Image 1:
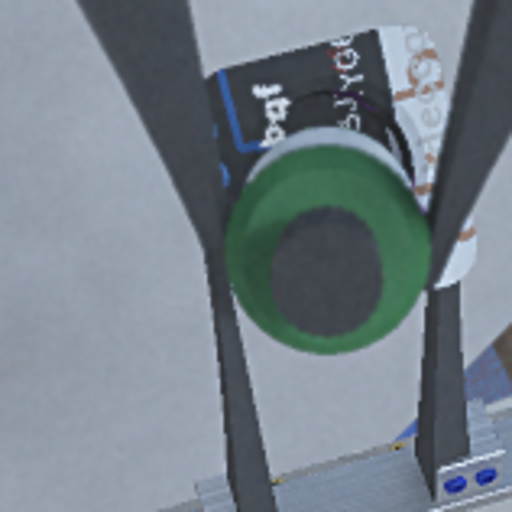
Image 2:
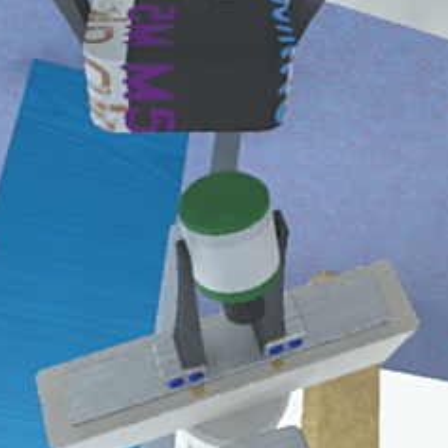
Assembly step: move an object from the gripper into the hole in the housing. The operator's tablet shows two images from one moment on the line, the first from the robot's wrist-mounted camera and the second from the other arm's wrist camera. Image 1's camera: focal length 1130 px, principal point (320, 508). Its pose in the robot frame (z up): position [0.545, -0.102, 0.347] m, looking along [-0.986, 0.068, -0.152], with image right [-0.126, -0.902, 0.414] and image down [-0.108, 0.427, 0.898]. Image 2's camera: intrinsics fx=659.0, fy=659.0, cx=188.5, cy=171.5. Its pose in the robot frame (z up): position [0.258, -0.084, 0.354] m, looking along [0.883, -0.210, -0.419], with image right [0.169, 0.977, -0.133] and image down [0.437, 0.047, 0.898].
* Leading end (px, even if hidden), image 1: (327, 216)
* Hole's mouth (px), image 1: (337, 174)
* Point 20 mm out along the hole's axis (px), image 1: (360, 166)
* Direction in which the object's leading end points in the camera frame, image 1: [0.01, -0.40, 0.92]
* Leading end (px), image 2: (221, 192)
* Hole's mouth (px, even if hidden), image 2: (189, 74)
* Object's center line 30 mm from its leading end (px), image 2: (239, 283)
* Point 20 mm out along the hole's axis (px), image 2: (189, 146)
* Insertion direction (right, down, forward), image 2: [0.00, -0.76, -0.65]
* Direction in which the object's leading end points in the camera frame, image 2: [-0.19, -0.83, -0.53]
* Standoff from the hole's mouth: 30.1 mm
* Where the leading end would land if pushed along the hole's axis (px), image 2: (225, 87)
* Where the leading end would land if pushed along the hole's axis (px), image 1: (298, 220)

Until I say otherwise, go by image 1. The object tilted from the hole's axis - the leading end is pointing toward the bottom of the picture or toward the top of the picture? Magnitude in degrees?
Up, 10.2°

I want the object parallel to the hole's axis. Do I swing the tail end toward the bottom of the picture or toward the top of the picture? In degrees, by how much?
Up, 10.2°

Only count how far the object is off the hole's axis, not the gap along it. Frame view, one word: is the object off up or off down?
down

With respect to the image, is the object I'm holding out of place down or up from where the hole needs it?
down

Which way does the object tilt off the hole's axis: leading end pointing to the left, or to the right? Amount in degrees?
Right, 8.8°

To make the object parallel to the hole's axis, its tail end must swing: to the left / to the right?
Right
